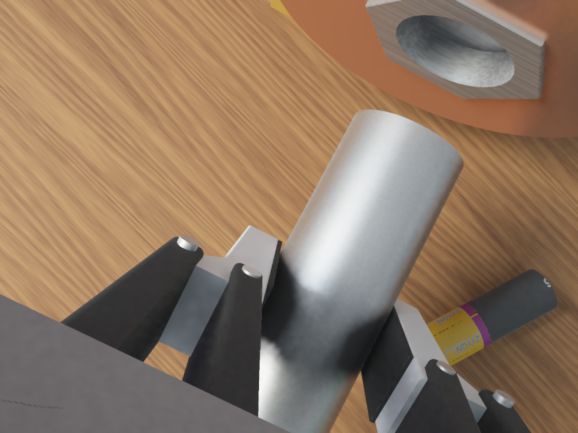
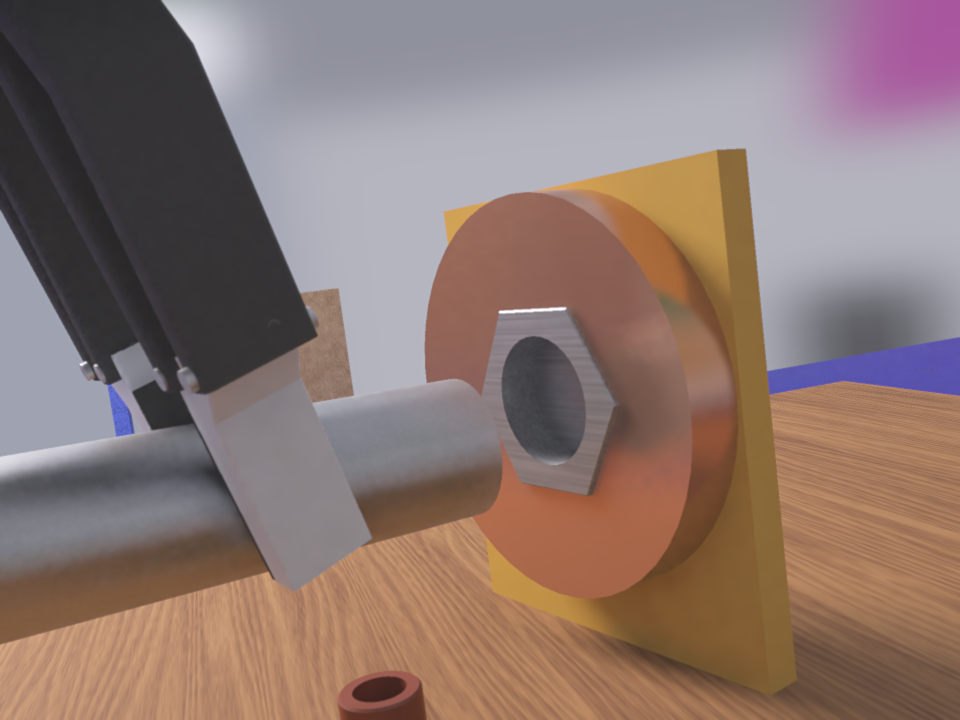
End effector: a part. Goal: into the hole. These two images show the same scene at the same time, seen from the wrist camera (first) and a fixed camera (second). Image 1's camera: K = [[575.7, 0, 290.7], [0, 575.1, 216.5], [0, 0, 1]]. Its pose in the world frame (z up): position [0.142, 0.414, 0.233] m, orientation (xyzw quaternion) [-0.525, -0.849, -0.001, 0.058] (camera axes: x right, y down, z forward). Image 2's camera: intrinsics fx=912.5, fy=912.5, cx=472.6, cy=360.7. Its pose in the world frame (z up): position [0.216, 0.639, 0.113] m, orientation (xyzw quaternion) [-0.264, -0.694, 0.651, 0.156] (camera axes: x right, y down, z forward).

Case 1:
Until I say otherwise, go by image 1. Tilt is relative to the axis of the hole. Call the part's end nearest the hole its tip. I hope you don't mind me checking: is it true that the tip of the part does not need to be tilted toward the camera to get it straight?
No
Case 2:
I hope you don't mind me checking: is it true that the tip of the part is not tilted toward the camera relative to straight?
Yes
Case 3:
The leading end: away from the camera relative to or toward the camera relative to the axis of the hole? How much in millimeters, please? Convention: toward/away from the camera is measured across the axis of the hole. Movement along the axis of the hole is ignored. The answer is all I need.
Away, 7 mm
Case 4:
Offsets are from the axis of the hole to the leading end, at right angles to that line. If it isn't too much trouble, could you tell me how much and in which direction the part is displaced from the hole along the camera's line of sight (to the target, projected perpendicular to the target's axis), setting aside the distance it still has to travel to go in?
7 mm away from the camera
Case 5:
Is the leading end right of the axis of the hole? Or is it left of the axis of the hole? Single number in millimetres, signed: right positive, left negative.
-1
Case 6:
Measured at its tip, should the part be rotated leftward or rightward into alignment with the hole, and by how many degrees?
Leftward, 2°
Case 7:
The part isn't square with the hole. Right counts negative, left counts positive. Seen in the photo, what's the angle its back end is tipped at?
2°
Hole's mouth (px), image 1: [452, 53]
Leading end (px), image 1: [407, 142]
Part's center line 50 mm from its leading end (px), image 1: [329, 292]
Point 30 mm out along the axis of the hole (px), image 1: [409, 144]
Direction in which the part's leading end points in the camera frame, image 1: [0.47, -0.87, 0.13]
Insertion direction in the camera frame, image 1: [0.44, -0.89, 0.10]
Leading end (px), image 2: [462, 446]
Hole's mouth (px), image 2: [541, 400]
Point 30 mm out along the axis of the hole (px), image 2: [450, 422]
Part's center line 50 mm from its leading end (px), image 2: [278, 487]
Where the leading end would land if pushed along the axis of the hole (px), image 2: [545, 425]
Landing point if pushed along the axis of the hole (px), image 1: [446, 62]
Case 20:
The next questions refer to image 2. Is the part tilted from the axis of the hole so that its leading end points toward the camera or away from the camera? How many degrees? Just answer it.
Toward, 2°
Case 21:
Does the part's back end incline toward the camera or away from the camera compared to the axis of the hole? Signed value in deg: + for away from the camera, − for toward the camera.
2
